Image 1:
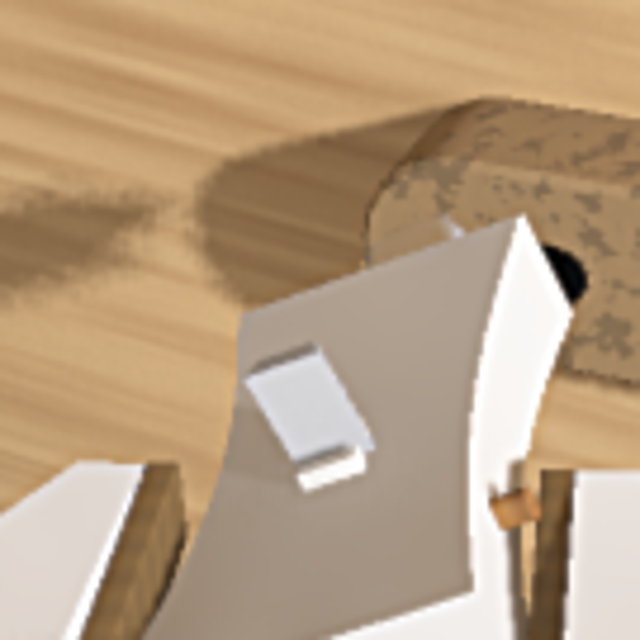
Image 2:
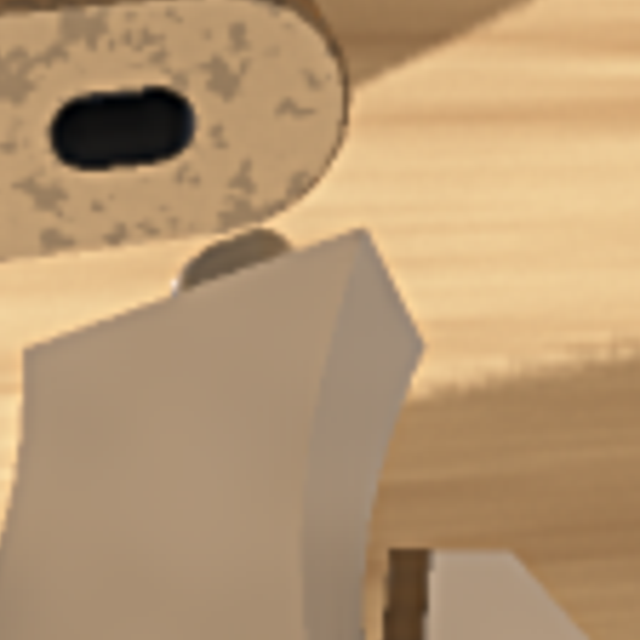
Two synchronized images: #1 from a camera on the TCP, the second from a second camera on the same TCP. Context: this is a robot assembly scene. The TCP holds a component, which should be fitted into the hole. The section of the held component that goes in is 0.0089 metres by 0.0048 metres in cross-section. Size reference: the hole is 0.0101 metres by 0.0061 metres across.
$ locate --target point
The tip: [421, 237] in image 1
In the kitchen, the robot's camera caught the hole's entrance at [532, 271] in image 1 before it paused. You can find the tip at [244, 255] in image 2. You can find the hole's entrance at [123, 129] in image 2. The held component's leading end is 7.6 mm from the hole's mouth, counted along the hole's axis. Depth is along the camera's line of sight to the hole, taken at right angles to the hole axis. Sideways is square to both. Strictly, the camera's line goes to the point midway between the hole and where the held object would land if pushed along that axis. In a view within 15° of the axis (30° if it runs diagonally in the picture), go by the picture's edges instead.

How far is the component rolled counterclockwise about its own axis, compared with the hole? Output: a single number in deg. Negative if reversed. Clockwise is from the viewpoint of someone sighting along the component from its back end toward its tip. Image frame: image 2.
24
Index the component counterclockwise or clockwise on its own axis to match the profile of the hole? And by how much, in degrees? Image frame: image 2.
24° clockwise
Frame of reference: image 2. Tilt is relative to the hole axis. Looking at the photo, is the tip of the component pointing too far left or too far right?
It's pointing too far right.
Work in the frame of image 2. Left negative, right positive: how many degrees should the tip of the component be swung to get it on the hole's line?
-17°
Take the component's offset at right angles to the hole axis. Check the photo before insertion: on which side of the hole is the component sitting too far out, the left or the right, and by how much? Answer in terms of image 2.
The right, 4.9 mm
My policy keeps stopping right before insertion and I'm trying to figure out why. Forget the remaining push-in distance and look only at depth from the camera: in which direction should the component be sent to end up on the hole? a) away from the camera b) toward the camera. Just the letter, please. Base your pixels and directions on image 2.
b
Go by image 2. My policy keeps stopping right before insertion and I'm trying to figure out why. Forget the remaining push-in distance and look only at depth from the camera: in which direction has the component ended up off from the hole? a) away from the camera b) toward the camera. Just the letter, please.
a
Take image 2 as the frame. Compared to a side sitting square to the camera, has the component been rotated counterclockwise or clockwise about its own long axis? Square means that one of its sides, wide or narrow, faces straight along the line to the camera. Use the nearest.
counterclockwise
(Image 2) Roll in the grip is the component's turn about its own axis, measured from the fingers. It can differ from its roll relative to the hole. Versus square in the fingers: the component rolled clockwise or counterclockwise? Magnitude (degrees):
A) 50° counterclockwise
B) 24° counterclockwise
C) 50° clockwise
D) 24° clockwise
B
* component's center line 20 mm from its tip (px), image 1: [391, 381]
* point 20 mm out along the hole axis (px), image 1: [442, 407]
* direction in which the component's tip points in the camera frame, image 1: [-0.01, -0.44, 0.90]
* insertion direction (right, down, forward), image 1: [0.28, -0.42, 0.86]
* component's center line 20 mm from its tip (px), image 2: [207, 428]
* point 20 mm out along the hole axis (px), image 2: [168, 274]
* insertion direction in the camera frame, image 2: [-0.30, -0.41, 0.86]
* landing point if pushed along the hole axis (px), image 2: [224, 202]
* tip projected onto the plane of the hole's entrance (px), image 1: [457, 192]
